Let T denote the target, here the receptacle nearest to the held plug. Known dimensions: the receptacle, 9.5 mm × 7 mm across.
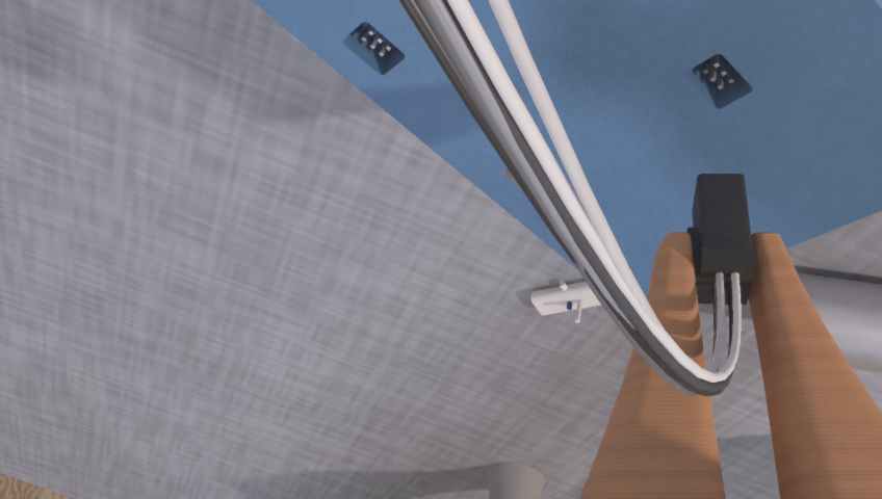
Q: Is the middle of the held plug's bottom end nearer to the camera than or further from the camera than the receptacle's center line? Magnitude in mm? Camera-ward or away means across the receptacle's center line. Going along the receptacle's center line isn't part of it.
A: Further, 2.4 mm
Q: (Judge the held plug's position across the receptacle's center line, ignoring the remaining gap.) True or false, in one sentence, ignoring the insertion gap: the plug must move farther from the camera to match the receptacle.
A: False, it must not move farther from the camera.
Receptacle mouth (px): x=718, y=82
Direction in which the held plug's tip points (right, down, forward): [0.12, -0.80, 0.59]
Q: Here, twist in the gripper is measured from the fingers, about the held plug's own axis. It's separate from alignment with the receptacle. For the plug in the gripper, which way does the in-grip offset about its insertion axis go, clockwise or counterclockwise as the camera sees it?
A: counterclockwise
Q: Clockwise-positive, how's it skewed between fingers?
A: -8°
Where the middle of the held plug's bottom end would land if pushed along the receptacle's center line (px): x=719, y=93
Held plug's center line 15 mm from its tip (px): x=724, y=276
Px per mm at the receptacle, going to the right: 6.5
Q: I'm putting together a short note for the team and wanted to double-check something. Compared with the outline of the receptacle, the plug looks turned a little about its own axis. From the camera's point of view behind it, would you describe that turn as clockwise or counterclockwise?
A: Clockwise
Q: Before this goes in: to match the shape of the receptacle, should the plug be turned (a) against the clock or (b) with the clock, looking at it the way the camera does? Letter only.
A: a
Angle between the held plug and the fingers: 13°
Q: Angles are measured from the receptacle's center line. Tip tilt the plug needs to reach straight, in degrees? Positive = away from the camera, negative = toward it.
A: +5°
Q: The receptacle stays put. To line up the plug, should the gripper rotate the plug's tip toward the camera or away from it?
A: Rotate the tip 5° away from the camera.
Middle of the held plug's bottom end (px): x=717, y=192
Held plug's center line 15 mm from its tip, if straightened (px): x=715, y=271
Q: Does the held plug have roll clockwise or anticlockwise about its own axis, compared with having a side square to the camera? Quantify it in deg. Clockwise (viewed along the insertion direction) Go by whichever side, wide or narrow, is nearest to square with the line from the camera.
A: Clockwise, 10°
